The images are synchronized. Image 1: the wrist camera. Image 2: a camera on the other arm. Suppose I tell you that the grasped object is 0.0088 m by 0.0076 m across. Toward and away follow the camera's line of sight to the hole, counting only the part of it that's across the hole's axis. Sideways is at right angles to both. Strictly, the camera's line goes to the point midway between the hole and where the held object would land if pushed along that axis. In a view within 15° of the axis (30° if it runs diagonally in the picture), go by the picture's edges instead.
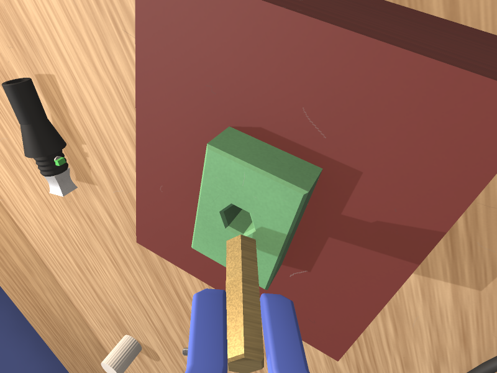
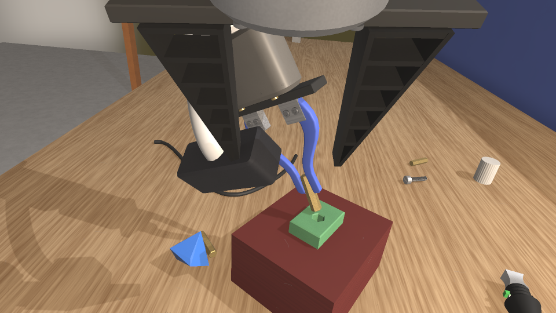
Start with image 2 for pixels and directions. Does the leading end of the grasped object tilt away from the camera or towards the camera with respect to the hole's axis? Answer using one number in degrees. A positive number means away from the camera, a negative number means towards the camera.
-13
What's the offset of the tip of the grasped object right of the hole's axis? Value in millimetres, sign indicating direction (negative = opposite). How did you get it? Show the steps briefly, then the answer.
Leading end at x=316, y=209, hole at x=318, y=217
Gap along the axis ≈ 3.6 mm
Pushed straight in, it lands at x=316, y=213
Its miss has a component of 2.7 px left
Scale that way ≈ 1.26 px/mm
Offset = 2.7 / 1.26 = 2.1 mm
Final answer: -2.1
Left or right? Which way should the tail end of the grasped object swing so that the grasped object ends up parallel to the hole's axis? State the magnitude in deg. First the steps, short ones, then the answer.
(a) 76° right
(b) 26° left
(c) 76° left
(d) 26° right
Leading end at x=316, y=209
30 mm back along its center line: x=305, y=175
If it were straight, that would be at x=321, y=178
The difference has a component of 17.3 px left
At about 1.3 px/mm, that's 17.3 / 1.3 = 13.3 mm
Its tail end leans asin(13.3 / 30) = 26° that way, so its leading end points right
Final answer: d
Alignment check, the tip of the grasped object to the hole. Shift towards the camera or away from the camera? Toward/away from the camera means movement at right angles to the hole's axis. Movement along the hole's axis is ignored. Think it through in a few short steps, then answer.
Image 2: leading end at x=316, y=209, hole at x=318, y=217
Image 1: leading end at x=241, y=244, hole at x=237, y=221
Let g be the gap along the axis, d the offset away from image 2's camera, and s the offset to the right in image 2
s ≈ -2.1 mm
In image 2 it looks 5.7 mm out along the axis: 0.78 g + 0.63 d = 5.7
In image 1 it looks 4.6 mm across the axis (right is positive): 0.68 d - 0.74 s = 4.6
Solving: g = 3.7 mm, d = 4.5 mm
Final answer: Towards
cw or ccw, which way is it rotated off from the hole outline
cw
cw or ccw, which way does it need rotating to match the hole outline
ccw
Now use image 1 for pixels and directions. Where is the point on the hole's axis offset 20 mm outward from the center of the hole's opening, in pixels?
x=195, y=272
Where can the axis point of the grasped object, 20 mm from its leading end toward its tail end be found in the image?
x=243, y=314
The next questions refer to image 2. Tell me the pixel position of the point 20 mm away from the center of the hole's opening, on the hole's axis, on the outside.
x=321, y=197
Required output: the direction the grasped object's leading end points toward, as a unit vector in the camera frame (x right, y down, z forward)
[0.33, 0.93, 0.17]
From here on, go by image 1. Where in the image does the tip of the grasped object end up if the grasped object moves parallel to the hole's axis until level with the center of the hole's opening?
x=247, y=235
